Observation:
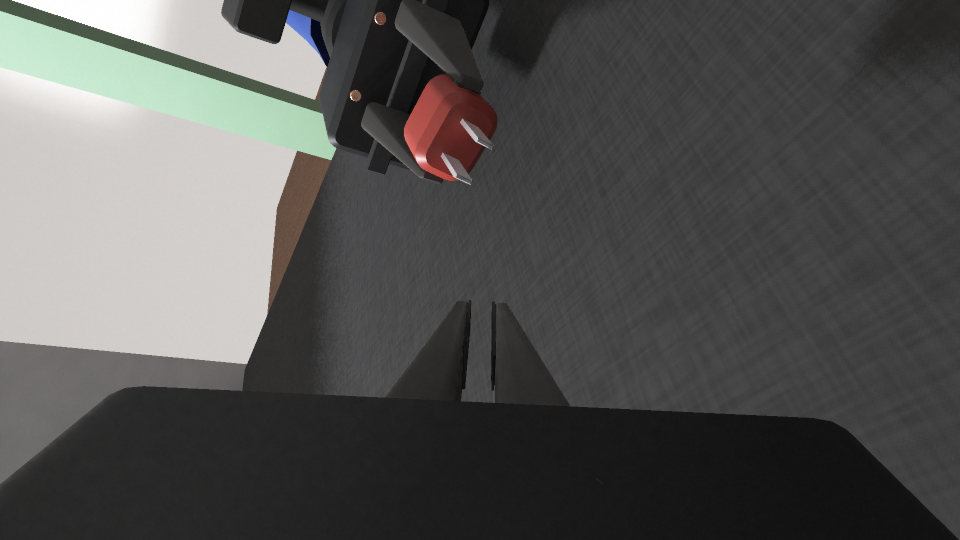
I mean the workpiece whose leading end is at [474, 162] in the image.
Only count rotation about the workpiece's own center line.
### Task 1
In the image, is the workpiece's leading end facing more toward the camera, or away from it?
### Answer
toward

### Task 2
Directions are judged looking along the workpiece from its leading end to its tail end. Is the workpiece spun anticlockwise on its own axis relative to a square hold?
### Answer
no

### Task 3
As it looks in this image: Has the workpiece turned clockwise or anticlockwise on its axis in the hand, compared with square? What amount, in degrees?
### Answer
8° clockwise
